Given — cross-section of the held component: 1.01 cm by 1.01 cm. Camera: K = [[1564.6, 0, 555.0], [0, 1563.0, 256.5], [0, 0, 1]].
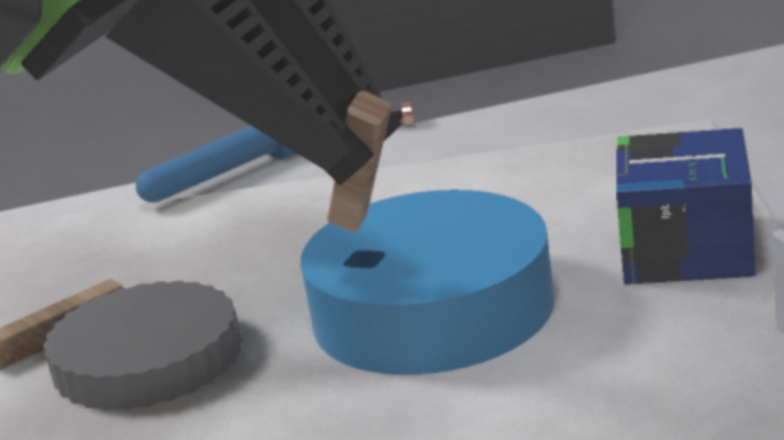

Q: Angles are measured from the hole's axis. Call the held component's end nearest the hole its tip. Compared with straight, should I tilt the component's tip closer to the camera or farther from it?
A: Closer to the camera.
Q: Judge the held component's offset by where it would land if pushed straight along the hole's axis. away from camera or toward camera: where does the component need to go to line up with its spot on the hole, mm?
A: away from camera, 14.7 mm
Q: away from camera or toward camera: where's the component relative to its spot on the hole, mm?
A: toward camera, 14.7 mm
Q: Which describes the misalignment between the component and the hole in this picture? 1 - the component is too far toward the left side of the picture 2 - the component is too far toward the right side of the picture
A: 1
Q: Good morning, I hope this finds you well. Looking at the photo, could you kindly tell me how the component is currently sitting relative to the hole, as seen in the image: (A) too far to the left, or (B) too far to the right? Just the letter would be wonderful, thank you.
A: A
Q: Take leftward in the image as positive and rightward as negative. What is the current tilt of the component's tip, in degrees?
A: 13.5°
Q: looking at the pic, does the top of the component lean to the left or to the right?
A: right
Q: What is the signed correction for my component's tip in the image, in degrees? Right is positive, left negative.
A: 13.5°
